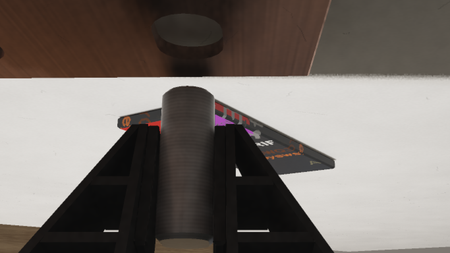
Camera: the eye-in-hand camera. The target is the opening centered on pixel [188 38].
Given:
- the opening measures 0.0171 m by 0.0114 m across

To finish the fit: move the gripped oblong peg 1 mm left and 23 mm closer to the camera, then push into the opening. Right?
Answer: Not yet. Swing the gripped oblong peg's rear end 3° farther from the camera, pivoting on its leading end. Roll it 2° counterclockwise, as seen from its rear end. Then make that move, and slide it straight in.

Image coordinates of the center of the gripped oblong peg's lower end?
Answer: [189, 100]

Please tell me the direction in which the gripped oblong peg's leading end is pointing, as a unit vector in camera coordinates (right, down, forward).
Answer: [0.00, -0.90, 0.43]

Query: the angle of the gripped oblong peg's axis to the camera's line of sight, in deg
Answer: 68

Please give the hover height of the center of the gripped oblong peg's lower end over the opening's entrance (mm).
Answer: 3

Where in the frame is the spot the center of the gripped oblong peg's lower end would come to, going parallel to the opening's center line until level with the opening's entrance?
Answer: [189, 88]

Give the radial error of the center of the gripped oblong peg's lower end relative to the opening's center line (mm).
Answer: 23

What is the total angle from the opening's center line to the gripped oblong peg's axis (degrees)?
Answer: 3
